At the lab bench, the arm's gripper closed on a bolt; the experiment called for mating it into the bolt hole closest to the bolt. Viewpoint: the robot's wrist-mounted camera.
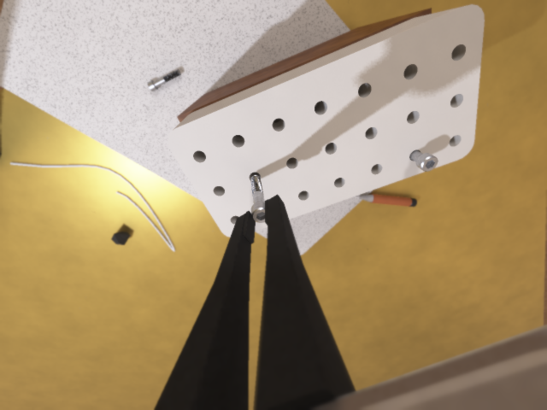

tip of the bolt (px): (255,179)
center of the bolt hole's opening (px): (255,177)
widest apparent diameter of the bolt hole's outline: 12 px
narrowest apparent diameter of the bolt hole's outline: 10 px
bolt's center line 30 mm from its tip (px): (260,210)
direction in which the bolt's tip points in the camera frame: [-0.14, -0.59, 0.80]
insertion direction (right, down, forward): [-0.08, -0.52, 0.85]
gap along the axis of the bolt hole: 3 mm
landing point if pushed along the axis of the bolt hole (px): (255,177)
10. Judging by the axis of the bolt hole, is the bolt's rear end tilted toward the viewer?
no
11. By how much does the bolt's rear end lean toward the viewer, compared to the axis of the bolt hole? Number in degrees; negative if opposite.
-5
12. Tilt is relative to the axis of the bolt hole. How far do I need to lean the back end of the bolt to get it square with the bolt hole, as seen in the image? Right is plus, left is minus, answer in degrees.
-3°
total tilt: 6°
